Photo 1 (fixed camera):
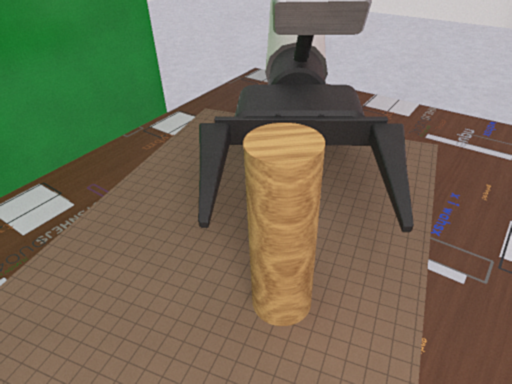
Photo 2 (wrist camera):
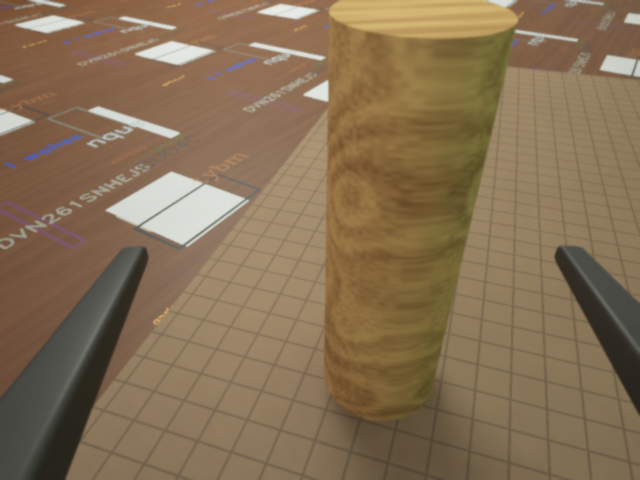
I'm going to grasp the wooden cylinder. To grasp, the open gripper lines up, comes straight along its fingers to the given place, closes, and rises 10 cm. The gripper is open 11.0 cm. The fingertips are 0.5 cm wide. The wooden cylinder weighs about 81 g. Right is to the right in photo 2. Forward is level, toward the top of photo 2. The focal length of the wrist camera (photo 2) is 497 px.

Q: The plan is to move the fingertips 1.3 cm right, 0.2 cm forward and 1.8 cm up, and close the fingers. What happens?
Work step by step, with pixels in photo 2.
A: Open fingertips: (185, 194) and (624, 193)
Their height above the table: 7.7 cm
Way in: clear.
The fingers overlap it by 1.5 cm from their tips.
Width at the pads: 3.6 cm
Once gripped, the pads press on it about 15° from head-on.
Weight: about 81 g
Center of mass: (394, 238)
The pads can hold that.
Answer: It's held firmly, and lifts cleanly.

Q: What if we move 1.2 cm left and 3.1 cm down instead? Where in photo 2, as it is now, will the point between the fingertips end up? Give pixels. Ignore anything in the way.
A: (308, 331)
